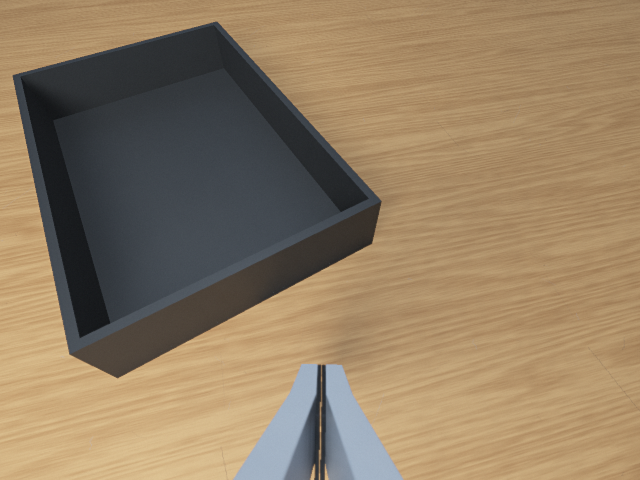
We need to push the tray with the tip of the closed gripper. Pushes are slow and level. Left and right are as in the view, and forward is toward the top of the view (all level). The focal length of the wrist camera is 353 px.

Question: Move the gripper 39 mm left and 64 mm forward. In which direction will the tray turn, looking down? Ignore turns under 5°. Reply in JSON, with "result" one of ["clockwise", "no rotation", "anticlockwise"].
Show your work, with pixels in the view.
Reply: The push goes from (321, 393) to (231, 238).
In the view, it goes mostly up.
The center of mass is at (184, 162). Projected to the push's height, it's at (175, 143).
The push's line passes through the center of mass.
Pushing up, through the center of mass, slides it with almost no turn.
Answer: {"result": "no rotation"}

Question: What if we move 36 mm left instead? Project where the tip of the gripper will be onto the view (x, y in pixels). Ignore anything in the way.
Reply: (215, 393)

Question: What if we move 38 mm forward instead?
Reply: (321, 290)

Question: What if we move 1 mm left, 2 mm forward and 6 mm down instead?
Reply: (318, 390)

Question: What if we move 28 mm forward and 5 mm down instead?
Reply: (321, 320)

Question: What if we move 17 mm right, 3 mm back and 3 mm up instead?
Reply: (372, 400)
